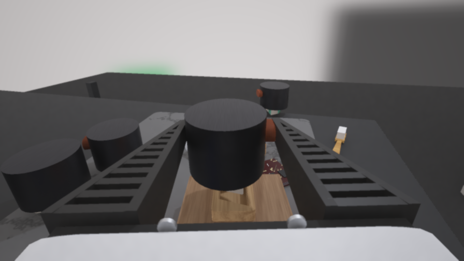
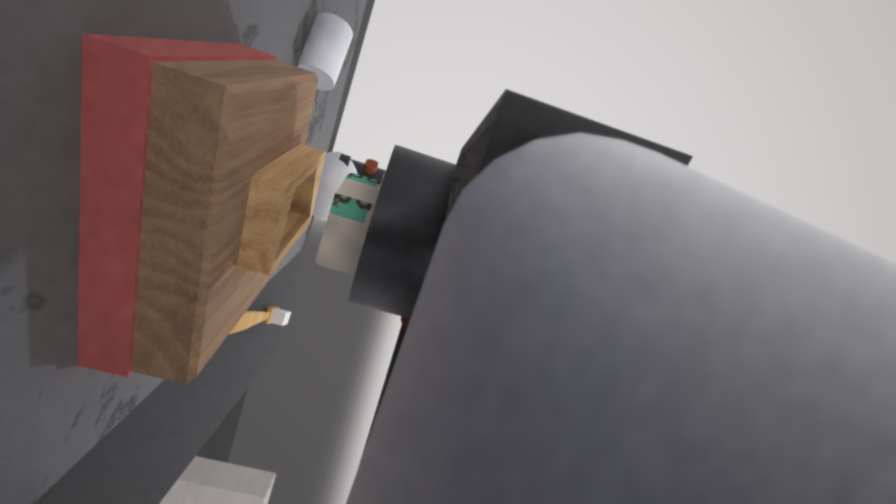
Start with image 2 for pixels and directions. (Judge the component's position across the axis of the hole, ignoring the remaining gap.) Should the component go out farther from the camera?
Yes
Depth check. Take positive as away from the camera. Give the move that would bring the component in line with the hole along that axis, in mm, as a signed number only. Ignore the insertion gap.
+4.9
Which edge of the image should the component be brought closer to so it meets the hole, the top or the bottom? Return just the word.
bottom
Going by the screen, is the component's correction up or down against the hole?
The correction is down on the screen.
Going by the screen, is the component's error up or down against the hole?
The error is up on the screen.
